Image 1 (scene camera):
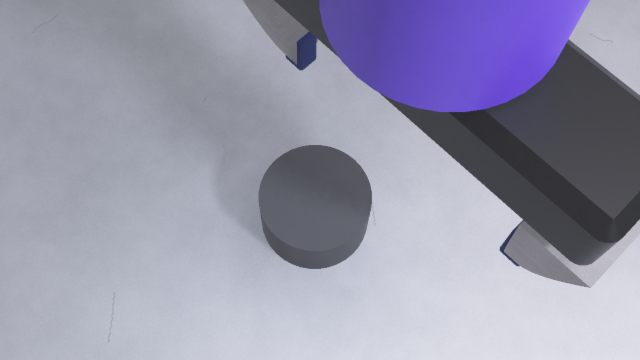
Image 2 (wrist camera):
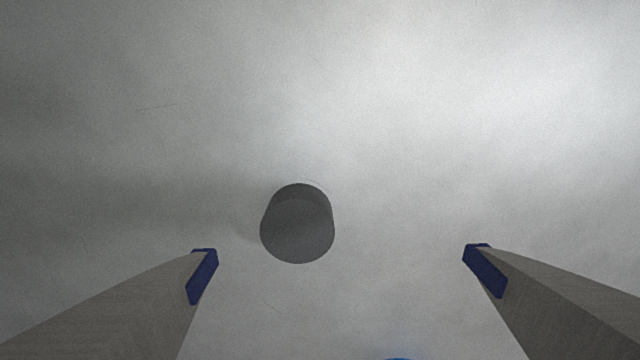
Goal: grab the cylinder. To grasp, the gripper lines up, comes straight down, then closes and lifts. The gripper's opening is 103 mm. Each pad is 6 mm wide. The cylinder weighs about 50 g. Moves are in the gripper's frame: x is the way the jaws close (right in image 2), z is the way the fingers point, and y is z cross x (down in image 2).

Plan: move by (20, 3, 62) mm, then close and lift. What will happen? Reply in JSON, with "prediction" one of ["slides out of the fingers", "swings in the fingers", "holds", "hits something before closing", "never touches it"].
{"prediction": "hits something before closing"}

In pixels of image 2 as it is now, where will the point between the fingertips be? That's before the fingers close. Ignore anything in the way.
(361, 197)

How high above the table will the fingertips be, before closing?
18 mm

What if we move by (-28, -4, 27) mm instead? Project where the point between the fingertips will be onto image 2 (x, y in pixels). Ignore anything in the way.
(282, 214)

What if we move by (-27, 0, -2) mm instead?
(276, 257)

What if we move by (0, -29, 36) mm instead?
(335, 164)
